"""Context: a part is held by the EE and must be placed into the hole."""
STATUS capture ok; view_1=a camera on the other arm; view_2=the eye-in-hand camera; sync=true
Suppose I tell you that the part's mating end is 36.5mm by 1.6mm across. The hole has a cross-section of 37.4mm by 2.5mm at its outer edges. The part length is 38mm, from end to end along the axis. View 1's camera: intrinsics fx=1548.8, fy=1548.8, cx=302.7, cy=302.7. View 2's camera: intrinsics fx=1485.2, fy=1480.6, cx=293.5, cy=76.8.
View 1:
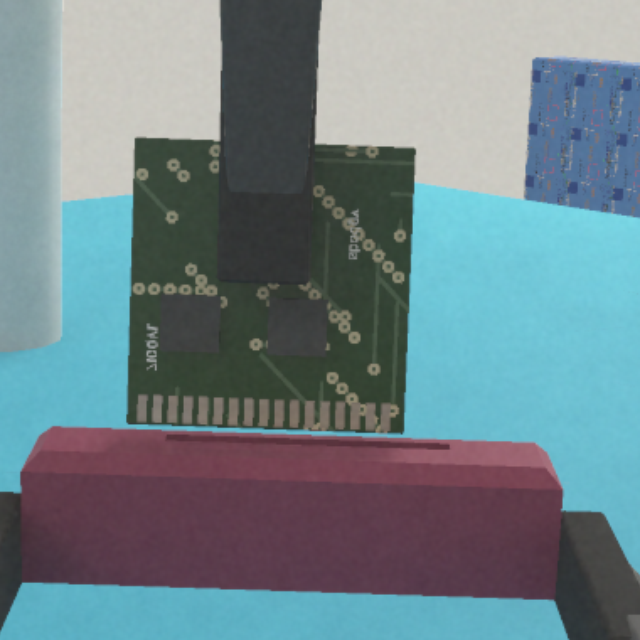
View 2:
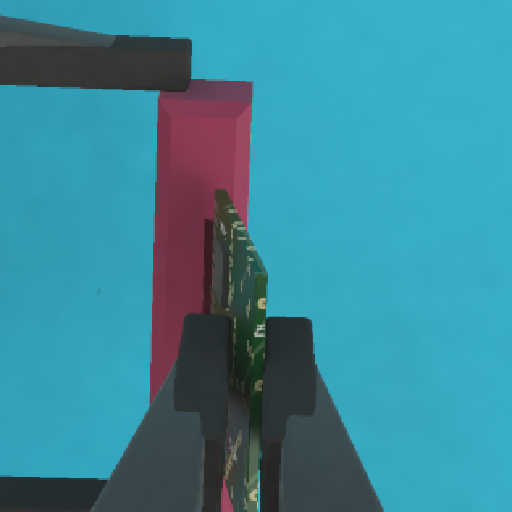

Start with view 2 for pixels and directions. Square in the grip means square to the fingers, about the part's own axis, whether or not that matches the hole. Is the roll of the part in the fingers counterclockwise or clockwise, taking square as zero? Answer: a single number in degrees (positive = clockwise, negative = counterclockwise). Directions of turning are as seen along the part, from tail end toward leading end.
0

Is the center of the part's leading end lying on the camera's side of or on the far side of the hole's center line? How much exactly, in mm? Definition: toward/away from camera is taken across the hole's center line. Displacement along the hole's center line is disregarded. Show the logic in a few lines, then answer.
View 2: leading end at (215, 305), hole at (208, 338)
View 1: leading end at (265, 428), hole at (307, 442)
Let g be the gap along the axis, d the offset away from view 2's camera, and s the offset to the right in view 2
s ≈ 0.5 mm
In view 2 it looks -4.8 mm out along the axis: 0.37 g + 0.93 d = -4.8
In view 1 it looks 1.6 mm out along the axis: 0.94 g - 0.02 d + 0.33 s = 1.6
Solving: g = 1.4 mm, d = -5.7 mm
So: Camera's side, 5.7 mm

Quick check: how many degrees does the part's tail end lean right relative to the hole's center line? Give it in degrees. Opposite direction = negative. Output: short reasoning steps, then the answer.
Leading end at (215, 305)
30 mm back along its center line: (246, 388)
If it were straight, that would be at (207, 387)
The difference has a component of 39.4 px right
At about 7.73 px/mm, that's 39.4 / 7.73 = 5.1 mm
Its tail end leans asin(5.1 / 30) = 10° that way, so its leading end points left
So: 10
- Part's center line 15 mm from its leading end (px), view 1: (269, 315)
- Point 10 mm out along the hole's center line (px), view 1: (310, 369)
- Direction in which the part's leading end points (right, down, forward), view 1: [-0.04, 1.00, 0.08]
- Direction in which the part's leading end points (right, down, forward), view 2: [-0.19, -0.21, 0.96]
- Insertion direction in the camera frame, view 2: [-0.02, -0.20, 0.98]
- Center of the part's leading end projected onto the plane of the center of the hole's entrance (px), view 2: (215, 302)
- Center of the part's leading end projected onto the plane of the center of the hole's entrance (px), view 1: (264, 438)

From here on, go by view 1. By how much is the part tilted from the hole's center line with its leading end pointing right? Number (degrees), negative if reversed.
0
